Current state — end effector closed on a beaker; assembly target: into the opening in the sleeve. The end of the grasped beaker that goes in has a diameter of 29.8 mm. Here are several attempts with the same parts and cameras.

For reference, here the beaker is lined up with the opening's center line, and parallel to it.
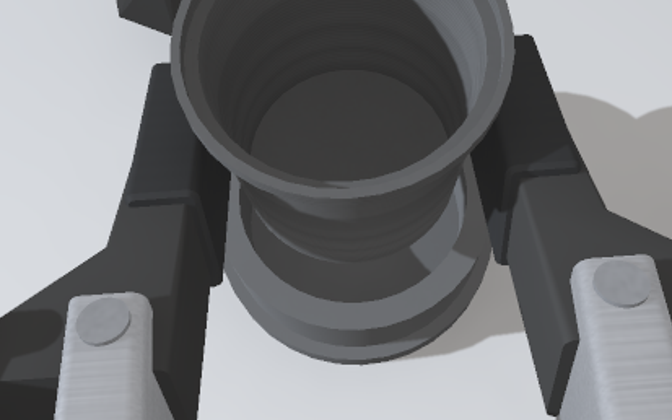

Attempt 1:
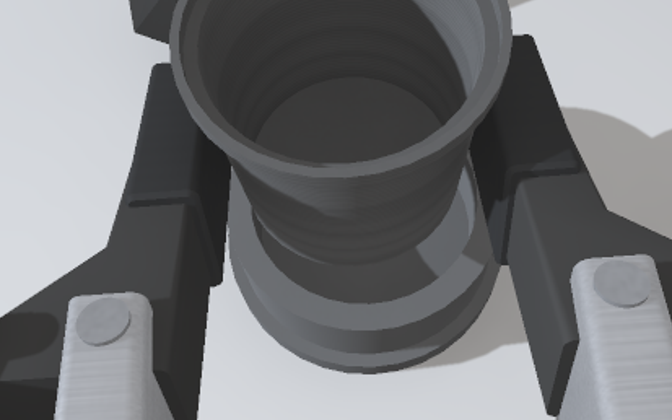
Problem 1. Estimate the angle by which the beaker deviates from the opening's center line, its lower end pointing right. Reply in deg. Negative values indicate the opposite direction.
0.4
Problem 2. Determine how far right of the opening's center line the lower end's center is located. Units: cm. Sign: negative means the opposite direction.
-0.1
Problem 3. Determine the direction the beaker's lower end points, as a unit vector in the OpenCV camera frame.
[0.06, 0.47, 0.88]
